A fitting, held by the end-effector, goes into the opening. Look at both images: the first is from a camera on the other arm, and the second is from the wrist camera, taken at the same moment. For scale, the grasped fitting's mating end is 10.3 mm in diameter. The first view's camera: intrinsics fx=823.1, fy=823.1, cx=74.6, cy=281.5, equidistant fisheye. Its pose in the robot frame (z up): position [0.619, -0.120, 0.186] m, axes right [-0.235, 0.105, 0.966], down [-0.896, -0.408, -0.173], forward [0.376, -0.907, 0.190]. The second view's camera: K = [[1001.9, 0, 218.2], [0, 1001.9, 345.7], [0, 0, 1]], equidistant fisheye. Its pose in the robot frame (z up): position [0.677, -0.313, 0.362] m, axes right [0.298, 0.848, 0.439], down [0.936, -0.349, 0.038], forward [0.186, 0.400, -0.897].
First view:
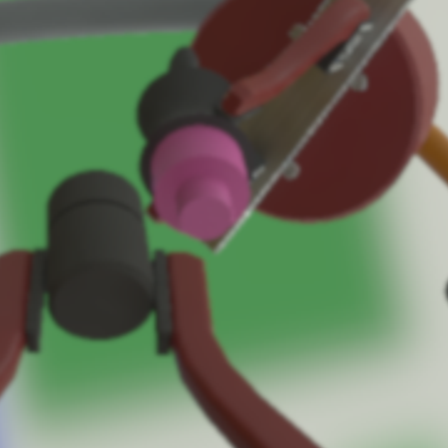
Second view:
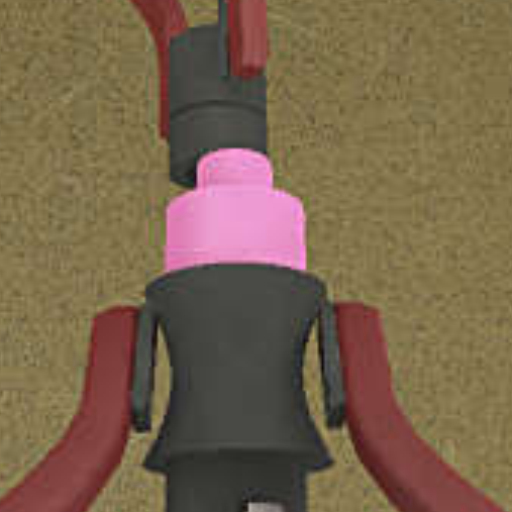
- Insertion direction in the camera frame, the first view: [0.03, 0.66, -0.75]
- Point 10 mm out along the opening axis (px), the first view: [91, 176]
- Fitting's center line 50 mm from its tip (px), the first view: [185, 97]
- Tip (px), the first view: [205, 218]
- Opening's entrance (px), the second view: [218, 174]

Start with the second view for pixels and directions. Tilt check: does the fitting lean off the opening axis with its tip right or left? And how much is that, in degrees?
0°
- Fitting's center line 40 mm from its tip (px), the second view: [238, 454]
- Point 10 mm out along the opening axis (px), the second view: [219, 232]
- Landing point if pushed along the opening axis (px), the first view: [212, 245]
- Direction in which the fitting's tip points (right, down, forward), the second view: [-0.01, -0.96, 0.28]
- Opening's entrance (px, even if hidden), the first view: [94, 209]

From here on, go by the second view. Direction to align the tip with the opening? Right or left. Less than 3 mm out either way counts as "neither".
neither

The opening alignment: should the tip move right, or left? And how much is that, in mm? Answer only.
Left, 2.4 mm

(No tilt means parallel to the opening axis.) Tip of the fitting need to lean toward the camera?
Yes

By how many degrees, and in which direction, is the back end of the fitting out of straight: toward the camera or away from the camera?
4°, toward the camera
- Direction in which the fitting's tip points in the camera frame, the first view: [-0.04, 0.63, -0.77]

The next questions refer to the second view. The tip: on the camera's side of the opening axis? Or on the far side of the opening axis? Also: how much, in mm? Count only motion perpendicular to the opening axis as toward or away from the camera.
Camera's side, 22.4 mm

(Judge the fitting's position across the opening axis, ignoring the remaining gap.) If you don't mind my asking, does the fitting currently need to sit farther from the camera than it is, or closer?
farther
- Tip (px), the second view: [234, 165]
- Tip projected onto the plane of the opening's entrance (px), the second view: [233, 114]
